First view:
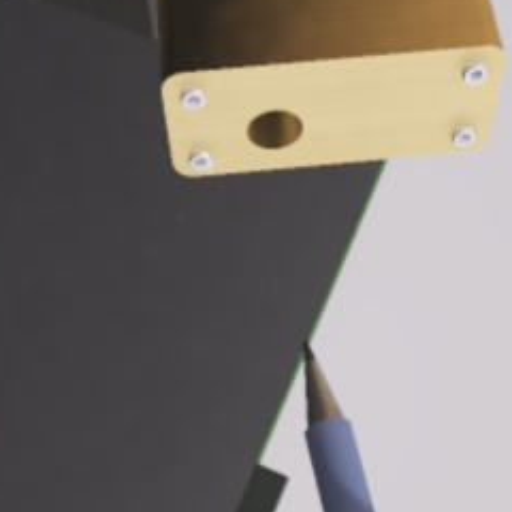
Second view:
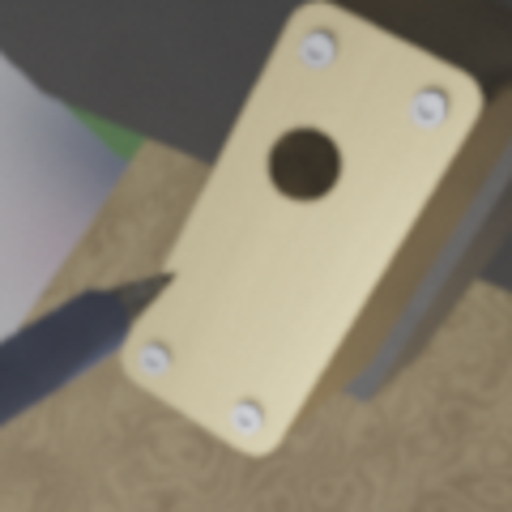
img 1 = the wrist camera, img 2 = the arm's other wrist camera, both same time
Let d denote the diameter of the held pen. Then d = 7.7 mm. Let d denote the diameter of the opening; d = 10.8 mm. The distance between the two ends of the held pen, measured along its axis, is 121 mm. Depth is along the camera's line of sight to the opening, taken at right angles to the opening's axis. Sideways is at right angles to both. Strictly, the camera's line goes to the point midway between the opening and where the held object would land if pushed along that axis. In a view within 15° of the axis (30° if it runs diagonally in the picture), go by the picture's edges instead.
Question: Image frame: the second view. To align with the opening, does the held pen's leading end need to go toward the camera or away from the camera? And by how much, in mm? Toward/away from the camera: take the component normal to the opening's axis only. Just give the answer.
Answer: Away, 2.0 mm
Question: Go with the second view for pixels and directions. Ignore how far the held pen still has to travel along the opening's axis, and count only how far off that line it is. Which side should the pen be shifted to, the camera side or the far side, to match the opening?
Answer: The far side, 2.0 mm.
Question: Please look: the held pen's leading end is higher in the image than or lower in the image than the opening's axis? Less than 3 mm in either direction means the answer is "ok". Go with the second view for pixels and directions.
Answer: Lower
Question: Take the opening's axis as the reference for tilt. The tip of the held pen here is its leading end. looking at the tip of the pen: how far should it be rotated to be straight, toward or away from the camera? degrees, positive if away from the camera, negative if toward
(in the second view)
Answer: +7°
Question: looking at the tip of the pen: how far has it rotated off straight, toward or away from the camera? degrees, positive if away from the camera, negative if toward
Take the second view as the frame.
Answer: -7°
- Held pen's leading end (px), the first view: [305, 341]
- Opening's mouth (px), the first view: [275, 130]
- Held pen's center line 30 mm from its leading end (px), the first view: [347, 508]
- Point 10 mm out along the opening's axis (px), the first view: [280, 170]
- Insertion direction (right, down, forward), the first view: [-0.09, -0.87, 0.48]
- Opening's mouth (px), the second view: [304, 164]
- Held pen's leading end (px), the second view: [174, 273]
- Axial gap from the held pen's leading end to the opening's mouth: 50.4 mm
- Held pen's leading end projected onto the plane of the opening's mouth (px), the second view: [330, 182]
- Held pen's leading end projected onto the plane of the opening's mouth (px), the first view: [276, 113]
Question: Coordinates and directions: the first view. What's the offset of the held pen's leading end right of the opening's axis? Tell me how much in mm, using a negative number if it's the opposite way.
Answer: 0.6
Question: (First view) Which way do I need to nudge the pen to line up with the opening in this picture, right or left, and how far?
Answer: Left, 0.6 mm
